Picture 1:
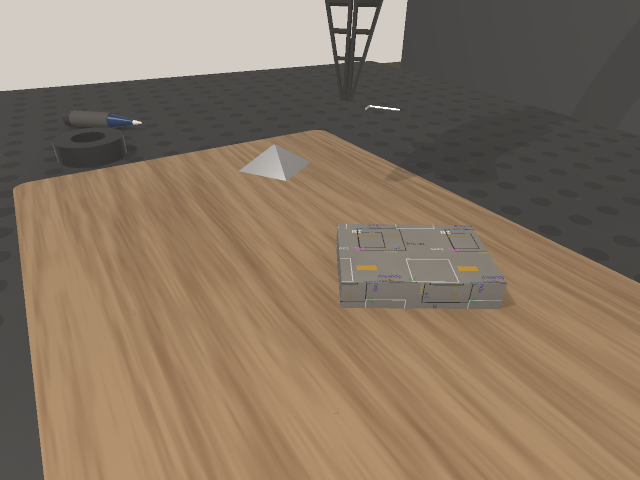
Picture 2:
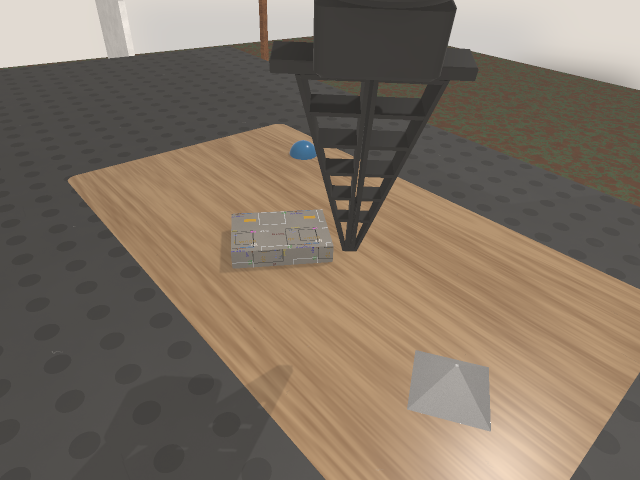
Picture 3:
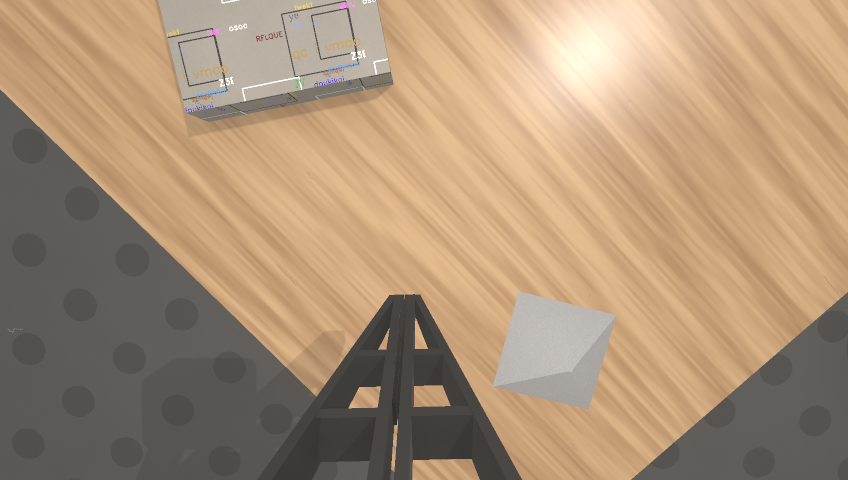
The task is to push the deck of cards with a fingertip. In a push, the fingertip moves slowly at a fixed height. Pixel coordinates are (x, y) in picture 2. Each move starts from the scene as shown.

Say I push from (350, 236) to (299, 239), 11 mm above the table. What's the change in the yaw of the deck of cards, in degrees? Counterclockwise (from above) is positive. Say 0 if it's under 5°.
-12

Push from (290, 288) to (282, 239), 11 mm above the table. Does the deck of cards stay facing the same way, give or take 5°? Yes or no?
Yes

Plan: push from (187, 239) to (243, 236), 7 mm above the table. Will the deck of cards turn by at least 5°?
No

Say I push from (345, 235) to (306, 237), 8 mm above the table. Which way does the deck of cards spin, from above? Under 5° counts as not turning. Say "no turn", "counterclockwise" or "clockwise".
no turn

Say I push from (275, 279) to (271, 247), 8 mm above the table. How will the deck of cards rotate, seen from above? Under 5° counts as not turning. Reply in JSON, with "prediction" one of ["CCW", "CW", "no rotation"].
{"prediction": "CW"}

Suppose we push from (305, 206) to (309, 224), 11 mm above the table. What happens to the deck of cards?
It slides, and turns clockwise by about 15° (seen from above).

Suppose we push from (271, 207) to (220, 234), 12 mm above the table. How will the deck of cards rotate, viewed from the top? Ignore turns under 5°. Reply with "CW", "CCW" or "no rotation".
CCW

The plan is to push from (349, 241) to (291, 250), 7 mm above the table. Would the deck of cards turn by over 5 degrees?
Yes

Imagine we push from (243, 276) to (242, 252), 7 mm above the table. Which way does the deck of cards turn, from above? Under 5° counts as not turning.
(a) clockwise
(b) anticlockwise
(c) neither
a

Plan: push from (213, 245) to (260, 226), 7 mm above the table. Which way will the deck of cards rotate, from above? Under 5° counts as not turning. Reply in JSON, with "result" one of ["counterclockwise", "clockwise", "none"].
{"result": "clockwise"}
